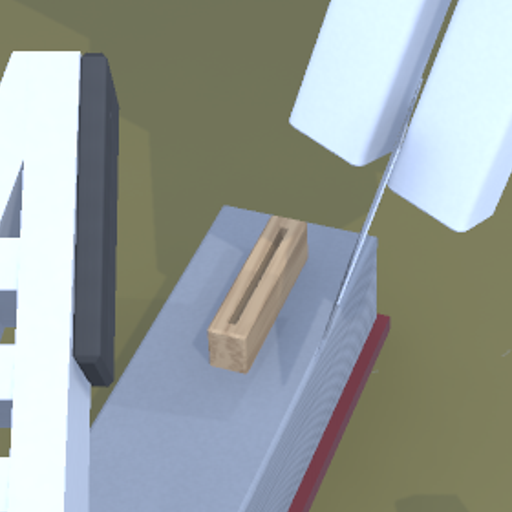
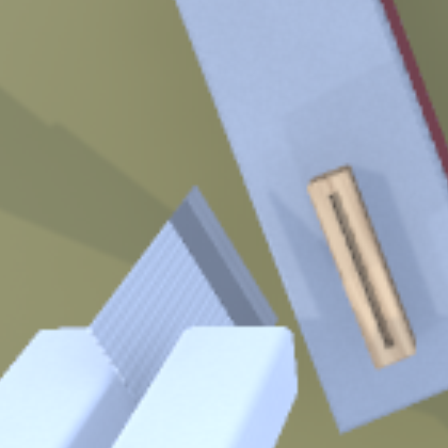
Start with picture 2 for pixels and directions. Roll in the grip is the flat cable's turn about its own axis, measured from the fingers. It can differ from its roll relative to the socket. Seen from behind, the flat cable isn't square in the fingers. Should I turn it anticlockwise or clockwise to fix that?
clockwise

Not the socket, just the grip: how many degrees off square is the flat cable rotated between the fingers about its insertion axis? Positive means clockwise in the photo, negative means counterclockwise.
-24°

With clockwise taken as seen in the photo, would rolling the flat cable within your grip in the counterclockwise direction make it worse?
Yes

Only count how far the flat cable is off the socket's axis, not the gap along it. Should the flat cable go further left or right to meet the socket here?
right

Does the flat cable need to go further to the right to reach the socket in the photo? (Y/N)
Y

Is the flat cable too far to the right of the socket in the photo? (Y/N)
N

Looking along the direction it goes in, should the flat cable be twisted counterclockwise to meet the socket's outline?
No.

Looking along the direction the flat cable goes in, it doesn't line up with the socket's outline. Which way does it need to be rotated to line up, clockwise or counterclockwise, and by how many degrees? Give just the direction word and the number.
clockwise 6

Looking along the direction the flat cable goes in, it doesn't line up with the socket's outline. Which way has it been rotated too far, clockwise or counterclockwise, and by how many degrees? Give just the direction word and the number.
counterclockwise 6

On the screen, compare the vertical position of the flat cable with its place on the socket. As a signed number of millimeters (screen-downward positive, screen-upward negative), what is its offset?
-3.4 mm

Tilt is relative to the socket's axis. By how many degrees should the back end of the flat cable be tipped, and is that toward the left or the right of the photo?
10°, toward the right.

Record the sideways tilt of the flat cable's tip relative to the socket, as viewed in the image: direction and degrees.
Right, 10°

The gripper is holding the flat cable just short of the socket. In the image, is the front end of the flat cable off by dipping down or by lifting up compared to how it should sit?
up

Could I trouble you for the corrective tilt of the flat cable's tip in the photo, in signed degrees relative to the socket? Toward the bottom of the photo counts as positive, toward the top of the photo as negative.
+17°

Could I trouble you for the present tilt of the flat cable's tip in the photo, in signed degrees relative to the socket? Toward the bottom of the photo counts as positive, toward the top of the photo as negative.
-17°
